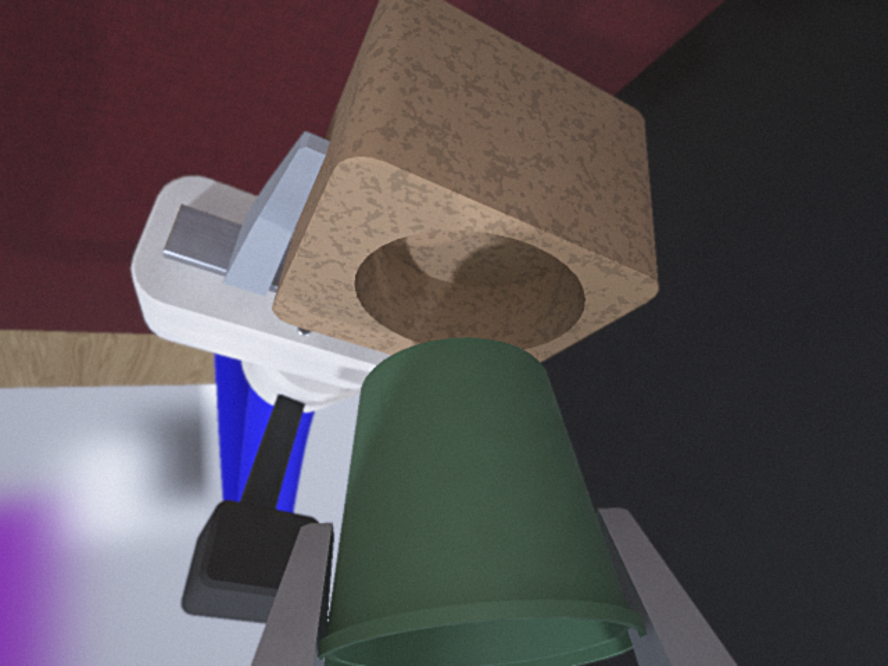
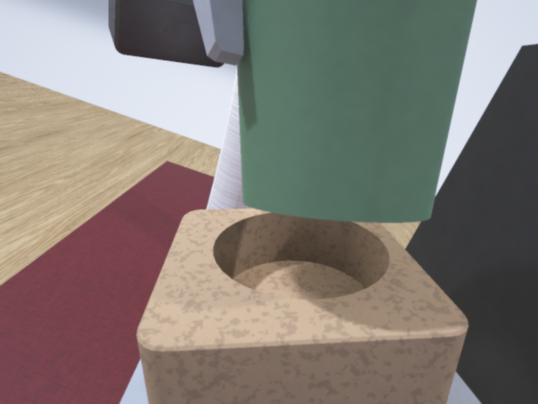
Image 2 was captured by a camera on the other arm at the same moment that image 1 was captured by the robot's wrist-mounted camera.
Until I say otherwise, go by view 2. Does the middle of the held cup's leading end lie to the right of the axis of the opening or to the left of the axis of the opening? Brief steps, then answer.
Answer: Leading end at [332, 206], opening at [299, 244]
Gap along the axis ≈ 16.1 mm
Pushed straight in, it lands at [326, 267]
Its miss has a component of 28.7 px to the right
Scale that way ≈ 3.84 px/mm
Offset = 28.7 / 3.84 = 7.5 mm
=> right
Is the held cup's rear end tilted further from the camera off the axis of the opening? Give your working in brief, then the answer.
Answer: If it were straight, the held cup would be seen about 68° from end-on
It's seen about 84° from end-on
Its rear end leans 84 - 68 = 16° further from the camera, so its leading end points nearer to the camera
=> yes
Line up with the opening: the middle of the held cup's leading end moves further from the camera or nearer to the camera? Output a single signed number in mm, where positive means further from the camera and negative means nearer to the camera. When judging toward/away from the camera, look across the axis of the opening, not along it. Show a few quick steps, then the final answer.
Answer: View 2: leading end at [332, 206], opening at [299, 244]
View 1: leading end at [454, 396], opening at [467, 302]
Let g be the gap along the axis, d the offset away from view 2's camera, and s the offset to the right in view 2
s ≈ 7.5 mm
In view 2 it looks 9.0 mm out along the axis: 0.88 g + 0.48 d - 0.02 s = 9.0
In view 1 it looks 20.5 mm out along the axis: 0.86 g - 0.4 d + 0.32 s = 20.5
Solving: g = 16.1 mm, d = -10.5 mm
=> 10.5
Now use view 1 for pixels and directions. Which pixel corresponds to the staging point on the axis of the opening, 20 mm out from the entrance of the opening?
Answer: [458, 391]
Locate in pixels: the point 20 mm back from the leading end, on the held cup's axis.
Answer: [463, 483]
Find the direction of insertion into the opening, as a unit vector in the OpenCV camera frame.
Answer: [0.11, -0.88, 0.46]
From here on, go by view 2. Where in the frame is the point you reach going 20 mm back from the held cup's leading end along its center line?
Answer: [338, 117]
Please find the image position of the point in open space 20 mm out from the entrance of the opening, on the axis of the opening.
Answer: [302, 175]
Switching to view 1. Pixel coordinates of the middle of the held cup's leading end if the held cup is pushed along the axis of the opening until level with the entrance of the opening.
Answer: [461, 331]
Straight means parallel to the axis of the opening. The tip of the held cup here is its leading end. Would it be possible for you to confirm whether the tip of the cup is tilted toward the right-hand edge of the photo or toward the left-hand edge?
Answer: It is tilted toward the left-hand edge.
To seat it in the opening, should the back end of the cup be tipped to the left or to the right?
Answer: left
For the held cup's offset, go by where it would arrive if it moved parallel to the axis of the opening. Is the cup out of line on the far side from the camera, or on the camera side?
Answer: On the far side from the camera, 12.8 mm.
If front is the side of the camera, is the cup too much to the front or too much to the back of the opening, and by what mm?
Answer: Too much to the back, 12.8 mm.
